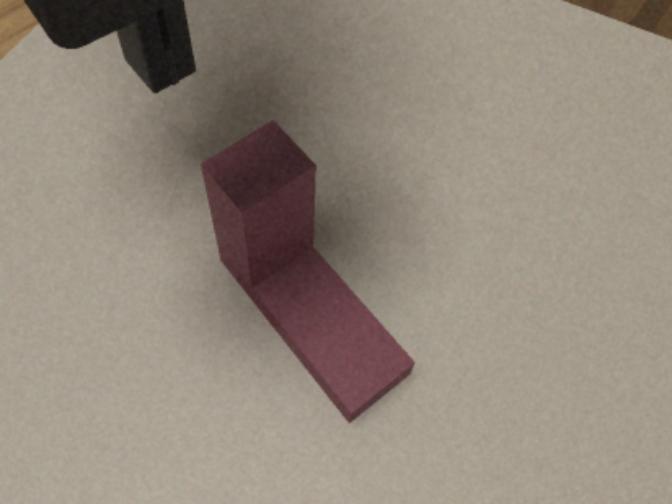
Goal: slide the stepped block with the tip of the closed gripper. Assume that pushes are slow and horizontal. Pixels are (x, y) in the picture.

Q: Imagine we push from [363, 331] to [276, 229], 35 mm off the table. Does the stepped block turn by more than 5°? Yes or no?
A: No
